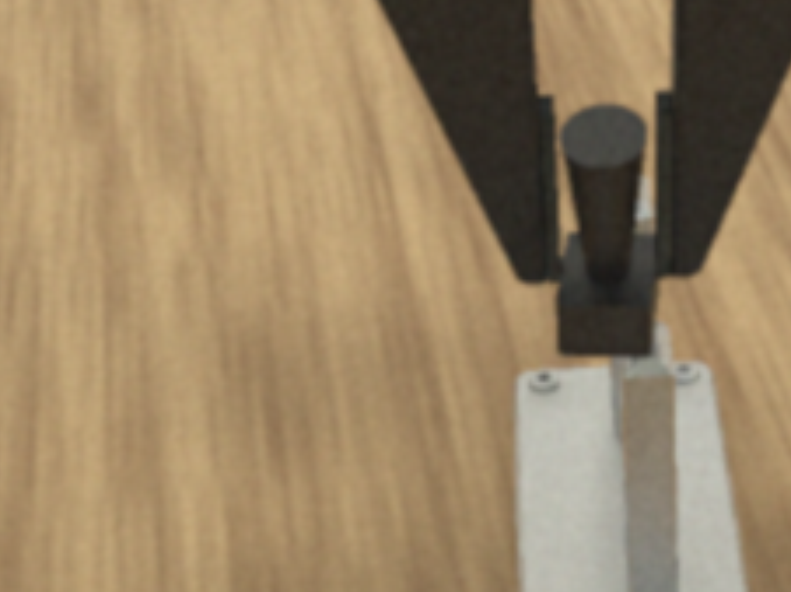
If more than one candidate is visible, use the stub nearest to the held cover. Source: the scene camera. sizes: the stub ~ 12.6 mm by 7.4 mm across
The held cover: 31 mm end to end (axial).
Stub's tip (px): (645, 340)
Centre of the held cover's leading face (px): (609, 319)
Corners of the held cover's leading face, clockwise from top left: (569, 281), (660, 283), (652, 360), (556, 357)
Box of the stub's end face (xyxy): [623, 318, 668, 363]
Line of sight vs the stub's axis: 56.5°
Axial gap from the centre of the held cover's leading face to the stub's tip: 1.1 mm
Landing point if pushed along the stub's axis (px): (610, 326)
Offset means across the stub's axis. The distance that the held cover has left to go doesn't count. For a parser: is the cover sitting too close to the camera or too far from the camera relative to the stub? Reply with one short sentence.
It is too far from the camera.
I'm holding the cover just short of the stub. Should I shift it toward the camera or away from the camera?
I should shift it toward the camera.
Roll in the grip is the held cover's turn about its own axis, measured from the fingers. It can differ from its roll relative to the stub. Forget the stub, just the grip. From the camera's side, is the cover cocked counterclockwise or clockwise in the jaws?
clockwise
